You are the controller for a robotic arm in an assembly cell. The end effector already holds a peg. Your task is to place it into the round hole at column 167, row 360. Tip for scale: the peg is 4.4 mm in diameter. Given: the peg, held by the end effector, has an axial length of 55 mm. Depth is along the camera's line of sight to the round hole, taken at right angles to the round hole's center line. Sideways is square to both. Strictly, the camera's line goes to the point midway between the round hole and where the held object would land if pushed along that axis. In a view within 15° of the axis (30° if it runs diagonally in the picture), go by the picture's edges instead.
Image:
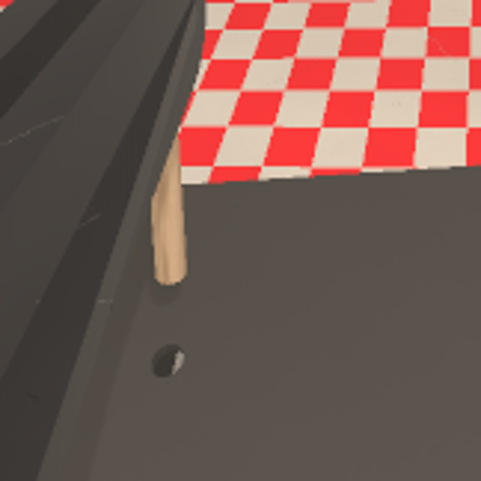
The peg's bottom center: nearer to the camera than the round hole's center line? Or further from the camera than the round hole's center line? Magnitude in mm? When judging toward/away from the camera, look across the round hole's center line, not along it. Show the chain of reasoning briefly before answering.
Bottom at (171, 273), round hole at (167, 360)
Gap along the axis ≈ 8.9 mm
Pushed straight in, it lands at (184, 312)
Its miss has a component of 33.3 px further from the camera
Scale that way ≈ 6.07 px/mm
Offset = 33.3 / 6.07 = 5.5 mm
So: further, 5.5 mm
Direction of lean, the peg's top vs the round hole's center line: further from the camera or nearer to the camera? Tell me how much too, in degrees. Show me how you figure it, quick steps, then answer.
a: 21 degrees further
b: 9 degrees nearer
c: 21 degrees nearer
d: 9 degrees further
Bottom at (171, 273)
10 mm back along its center line: (167, 211)
If it were straight, that would be at (155, 225)
The difference has a component of 8.8 px further from the camera
At about 5.49 px/mm, that's 8.8 / 5.49 = 1.6 mm
Its top leans asin(1.6 / 10) = 9° that way, so its bottom points nearer to the camera
So: d
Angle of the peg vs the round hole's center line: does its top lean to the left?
no
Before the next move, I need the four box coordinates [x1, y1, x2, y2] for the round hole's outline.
[150, 344, 183, 377]
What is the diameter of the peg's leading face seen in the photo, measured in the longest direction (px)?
32 px
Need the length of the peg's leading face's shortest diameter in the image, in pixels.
21 px
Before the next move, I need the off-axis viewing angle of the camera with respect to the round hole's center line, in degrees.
36 degrees
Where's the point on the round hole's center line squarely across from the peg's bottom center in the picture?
(152, 320)
